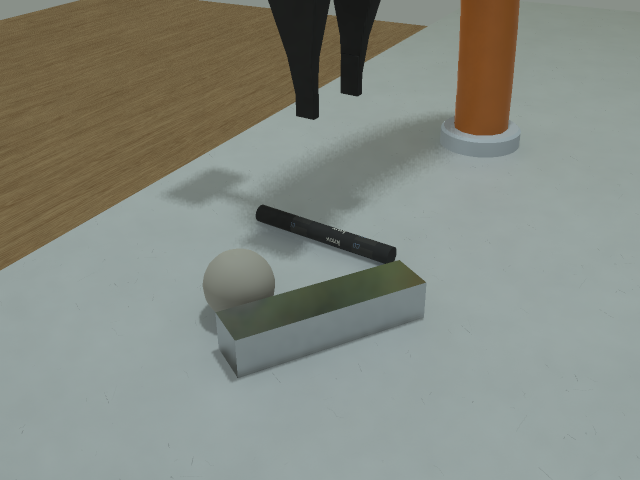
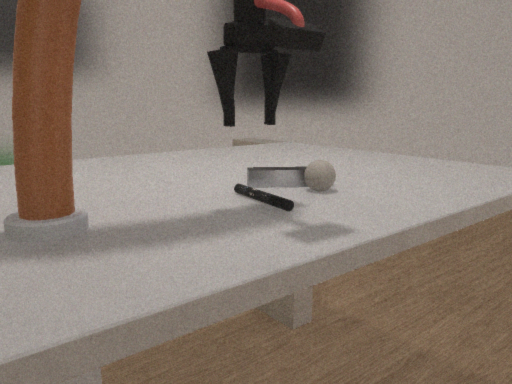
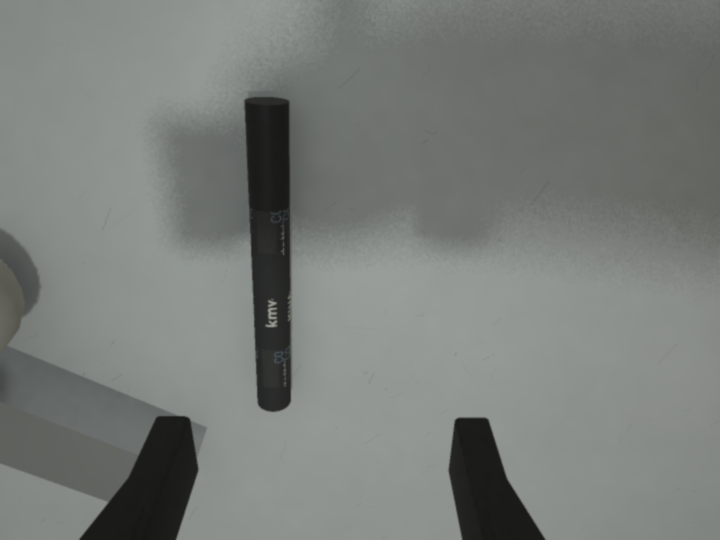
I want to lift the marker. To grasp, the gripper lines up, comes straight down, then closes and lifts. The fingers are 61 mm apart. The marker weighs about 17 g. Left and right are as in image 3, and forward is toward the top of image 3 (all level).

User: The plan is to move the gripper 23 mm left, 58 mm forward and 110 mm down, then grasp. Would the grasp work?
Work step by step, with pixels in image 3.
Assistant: Open fingertips: (187, 104) and (352, 107)
Their height above the table: 6 mm
Way in: clear.
The fingers overlap it by 10 mm from their tips.
Width at the pads: 16 mm
Once gripped, the pads press on it head-on.
Weight: about 17 g
Center of mass: (271, 270), 66 mm horizontally from the middle of where it's gripped
The pads can hold that.
Answer: Yes.
